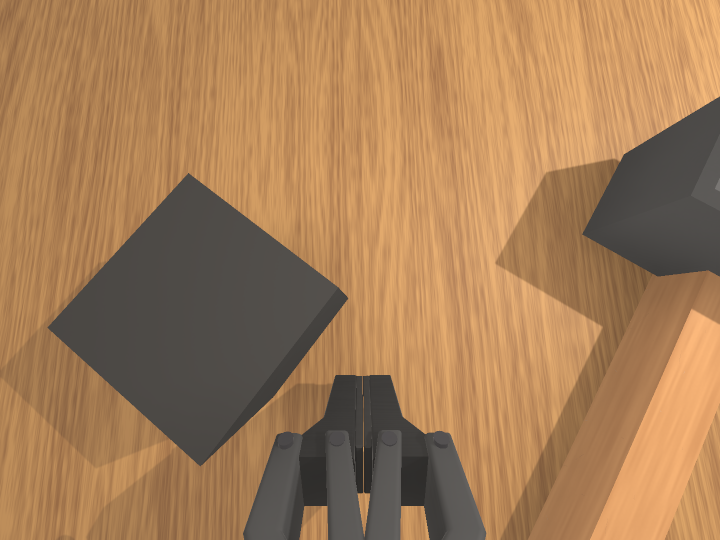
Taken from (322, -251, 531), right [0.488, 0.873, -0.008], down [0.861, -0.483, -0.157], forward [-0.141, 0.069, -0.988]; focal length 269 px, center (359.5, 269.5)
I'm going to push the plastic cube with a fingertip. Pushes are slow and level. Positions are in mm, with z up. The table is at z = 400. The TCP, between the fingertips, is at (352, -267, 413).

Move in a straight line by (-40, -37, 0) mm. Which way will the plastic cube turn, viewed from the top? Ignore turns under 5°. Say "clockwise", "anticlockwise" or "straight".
clockwise
